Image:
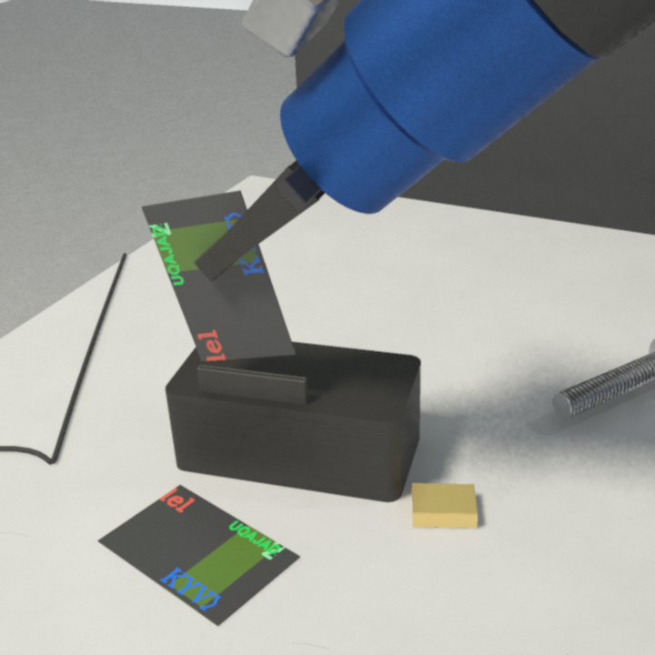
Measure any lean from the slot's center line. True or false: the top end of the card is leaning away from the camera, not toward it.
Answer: True

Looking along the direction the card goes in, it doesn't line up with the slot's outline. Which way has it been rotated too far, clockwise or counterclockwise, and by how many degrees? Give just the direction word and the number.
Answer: clockwise 4

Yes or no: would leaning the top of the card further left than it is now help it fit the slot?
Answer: no

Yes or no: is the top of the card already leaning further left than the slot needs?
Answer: yes

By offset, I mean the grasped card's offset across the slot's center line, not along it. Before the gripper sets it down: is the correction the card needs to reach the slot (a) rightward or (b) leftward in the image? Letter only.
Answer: a
